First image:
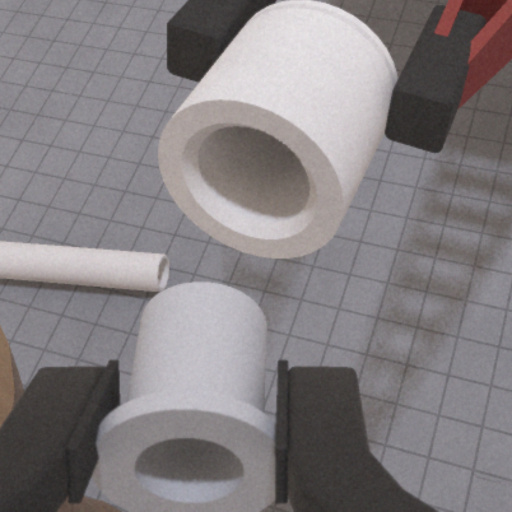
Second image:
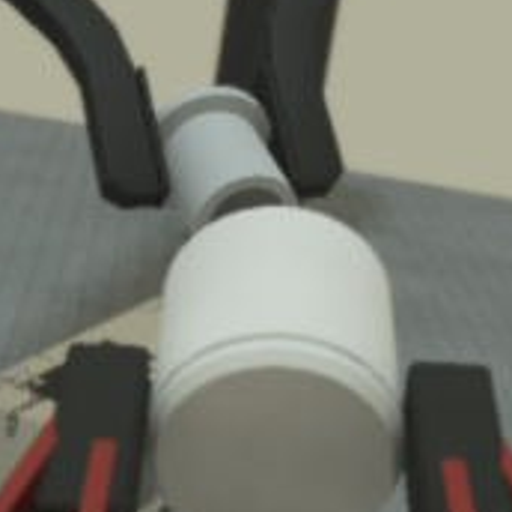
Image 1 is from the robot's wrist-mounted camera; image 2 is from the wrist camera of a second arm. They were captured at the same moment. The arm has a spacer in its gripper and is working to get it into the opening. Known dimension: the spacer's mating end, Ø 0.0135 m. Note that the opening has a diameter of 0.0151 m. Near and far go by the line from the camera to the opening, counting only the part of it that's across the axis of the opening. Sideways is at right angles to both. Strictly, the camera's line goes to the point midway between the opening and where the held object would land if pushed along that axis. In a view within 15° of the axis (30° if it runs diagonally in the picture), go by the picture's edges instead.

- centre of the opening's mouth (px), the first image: (248, 183)
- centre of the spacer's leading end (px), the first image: (204, 326)
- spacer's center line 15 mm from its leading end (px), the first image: (191, 447)
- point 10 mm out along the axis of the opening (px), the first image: (214, 237)
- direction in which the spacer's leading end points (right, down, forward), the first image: [0.00, -0.59, 0.81]
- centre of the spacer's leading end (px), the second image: (247, 222)
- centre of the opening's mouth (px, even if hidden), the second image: (276, 304)
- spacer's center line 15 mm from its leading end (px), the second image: (209, 157)
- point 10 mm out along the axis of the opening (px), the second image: (277, 255)
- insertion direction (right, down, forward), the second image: [-0.02, 0.50, -0.86]
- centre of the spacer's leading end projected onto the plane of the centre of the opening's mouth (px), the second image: (242, 320)
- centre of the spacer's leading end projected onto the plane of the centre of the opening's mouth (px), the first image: (273, 205)

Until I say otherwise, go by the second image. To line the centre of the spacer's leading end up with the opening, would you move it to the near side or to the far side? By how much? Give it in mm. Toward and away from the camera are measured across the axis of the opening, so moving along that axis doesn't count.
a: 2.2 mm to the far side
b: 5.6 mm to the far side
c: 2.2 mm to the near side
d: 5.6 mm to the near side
c

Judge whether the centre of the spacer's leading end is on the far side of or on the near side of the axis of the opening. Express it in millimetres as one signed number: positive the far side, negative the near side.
+2.2

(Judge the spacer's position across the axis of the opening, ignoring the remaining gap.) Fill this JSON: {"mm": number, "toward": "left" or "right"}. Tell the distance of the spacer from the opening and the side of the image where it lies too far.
{"mm": 3.6, "toward": "left"}

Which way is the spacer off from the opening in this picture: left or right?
left

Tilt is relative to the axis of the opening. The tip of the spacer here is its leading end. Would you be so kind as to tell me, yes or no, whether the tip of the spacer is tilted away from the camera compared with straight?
Yes

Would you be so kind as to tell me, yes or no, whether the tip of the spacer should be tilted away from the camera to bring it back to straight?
No

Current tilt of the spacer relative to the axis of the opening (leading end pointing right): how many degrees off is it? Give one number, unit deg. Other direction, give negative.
+20

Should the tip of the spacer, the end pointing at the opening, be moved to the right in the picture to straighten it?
No

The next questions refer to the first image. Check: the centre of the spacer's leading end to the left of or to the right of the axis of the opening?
right

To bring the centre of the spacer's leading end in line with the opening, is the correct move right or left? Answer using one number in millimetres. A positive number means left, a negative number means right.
+4.1
